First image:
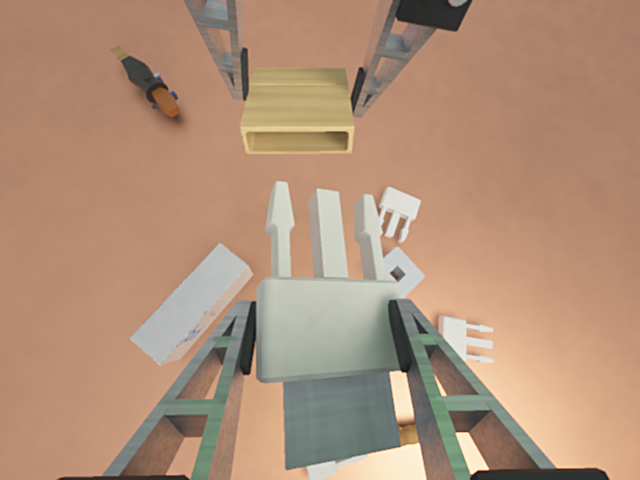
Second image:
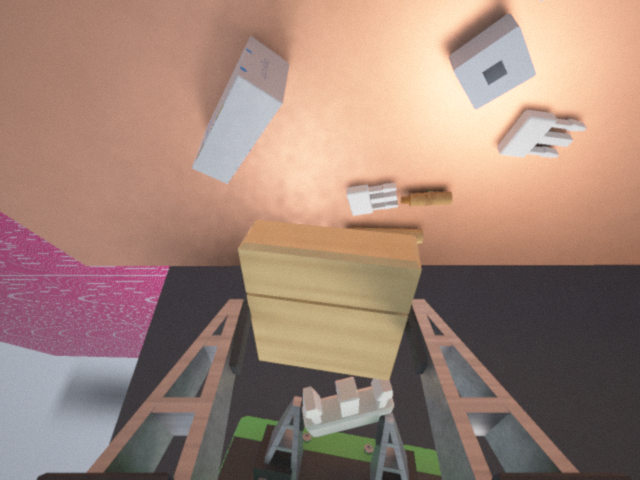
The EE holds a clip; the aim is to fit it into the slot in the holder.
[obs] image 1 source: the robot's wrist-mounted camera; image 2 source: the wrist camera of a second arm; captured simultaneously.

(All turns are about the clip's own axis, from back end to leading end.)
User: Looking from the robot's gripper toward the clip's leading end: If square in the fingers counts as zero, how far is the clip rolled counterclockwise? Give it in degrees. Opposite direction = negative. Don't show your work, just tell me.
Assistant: -20
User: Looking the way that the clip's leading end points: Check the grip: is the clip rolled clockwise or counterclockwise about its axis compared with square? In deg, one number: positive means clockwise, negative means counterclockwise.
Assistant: +20
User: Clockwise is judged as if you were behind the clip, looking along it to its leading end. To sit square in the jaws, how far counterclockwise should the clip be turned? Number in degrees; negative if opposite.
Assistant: +20
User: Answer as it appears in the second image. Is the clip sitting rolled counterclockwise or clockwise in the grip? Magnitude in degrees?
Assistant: 20 degrees counterclockwise
